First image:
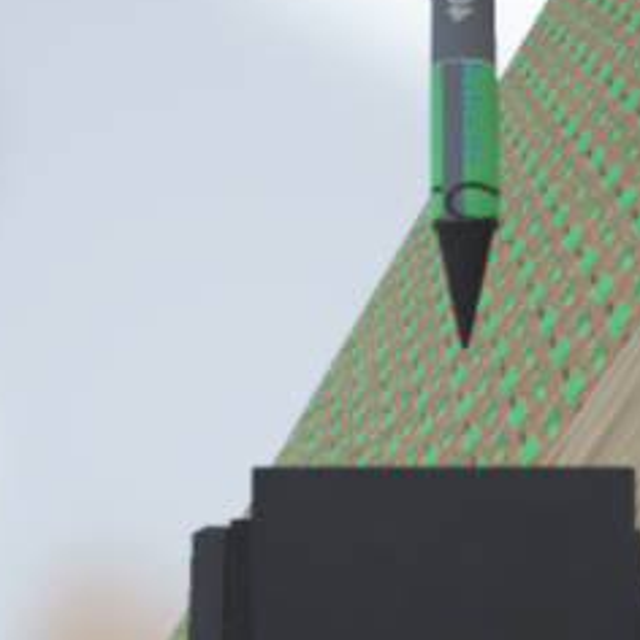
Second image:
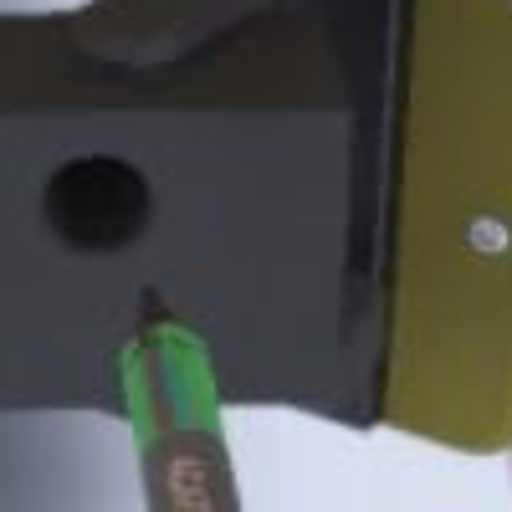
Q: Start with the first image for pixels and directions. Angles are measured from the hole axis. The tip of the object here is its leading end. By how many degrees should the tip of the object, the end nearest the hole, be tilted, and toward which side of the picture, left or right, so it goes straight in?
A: 1.8° to the right
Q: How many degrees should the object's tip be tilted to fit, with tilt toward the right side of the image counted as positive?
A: 1.8°
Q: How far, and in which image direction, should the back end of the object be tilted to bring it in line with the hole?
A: 1.8° to the left
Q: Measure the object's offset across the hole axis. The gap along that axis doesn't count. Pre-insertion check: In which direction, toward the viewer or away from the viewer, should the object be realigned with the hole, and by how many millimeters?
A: Away from the viewer, 4.5 mm
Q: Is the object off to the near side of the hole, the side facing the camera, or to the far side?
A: near
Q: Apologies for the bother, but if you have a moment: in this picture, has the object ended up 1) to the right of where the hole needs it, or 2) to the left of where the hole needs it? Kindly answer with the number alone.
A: 2
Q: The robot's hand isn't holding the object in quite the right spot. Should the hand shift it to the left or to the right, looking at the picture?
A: It should shift it to the right.
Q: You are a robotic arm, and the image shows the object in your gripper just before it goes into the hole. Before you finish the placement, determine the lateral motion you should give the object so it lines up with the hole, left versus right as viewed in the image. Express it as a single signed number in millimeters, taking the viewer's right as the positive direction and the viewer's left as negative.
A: +1.1 mm
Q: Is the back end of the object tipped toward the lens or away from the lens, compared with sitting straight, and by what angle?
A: Toward the lens, 2.2°
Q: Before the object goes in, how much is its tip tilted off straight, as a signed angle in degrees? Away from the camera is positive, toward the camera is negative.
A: +2.2°
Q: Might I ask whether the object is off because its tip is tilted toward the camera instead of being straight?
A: No
